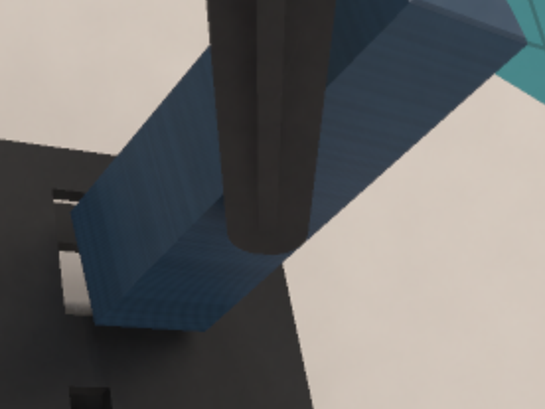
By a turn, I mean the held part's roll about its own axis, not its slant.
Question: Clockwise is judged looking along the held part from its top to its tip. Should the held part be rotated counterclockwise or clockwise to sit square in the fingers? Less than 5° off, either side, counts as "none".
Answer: clockwise
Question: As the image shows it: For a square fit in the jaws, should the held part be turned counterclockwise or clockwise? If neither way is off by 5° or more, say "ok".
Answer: clockwise
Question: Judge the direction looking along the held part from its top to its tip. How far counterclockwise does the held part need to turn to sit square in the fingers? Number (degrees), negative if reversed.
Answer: -15.3
